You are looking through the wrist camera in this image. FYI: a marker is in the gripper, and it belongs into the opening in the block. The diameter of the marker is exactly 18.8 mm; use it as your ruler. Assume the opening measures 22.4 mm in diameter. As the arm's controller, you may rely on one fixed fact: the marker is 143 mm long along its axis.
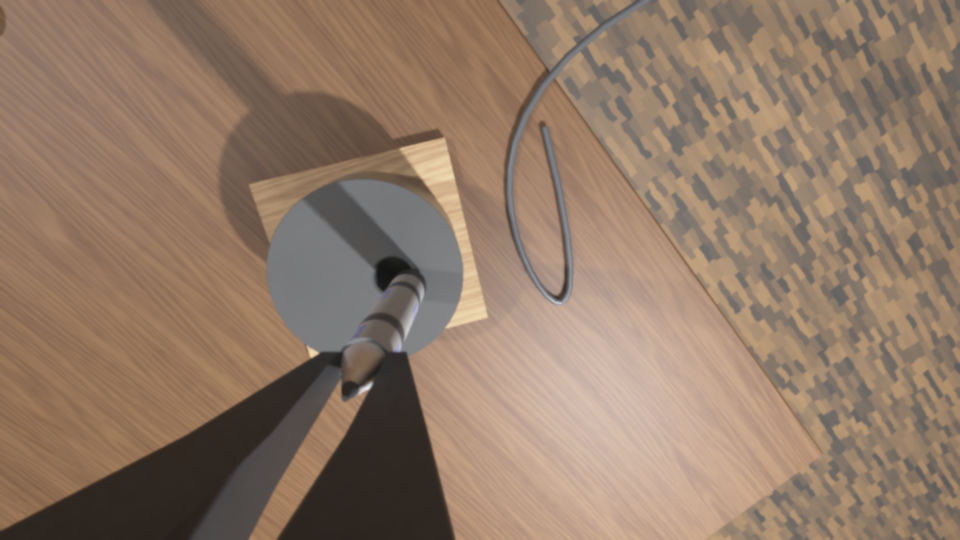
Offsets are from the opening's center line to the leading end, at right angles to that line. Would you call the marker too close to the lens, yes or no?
No
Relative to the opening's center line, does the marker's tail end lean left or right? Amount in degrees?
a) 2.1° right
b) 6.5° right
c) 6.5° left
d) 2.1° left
c
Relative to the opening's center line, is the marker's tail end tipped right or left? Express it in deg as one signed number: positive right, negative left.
-6.5
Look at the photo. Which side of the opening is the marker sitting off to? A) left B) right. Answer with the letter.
B
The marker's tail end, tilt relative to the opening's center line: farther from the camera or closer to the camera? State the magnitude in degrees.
2.6° closer
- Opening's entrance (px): (393, 276)
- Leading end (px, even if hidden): (410, 285)
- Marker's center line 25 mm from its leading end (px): (403, 296)
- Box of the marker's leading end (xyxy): [395, 270, 424, 299]
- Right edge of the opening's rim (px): (412, 279)
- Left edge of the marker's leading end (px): (395, 282)
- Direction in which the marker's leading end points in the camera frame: [0.00, -0.21, 0.98]
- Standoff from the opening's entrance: 0.004 m
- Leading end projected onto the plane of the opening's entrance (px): (410, 283)
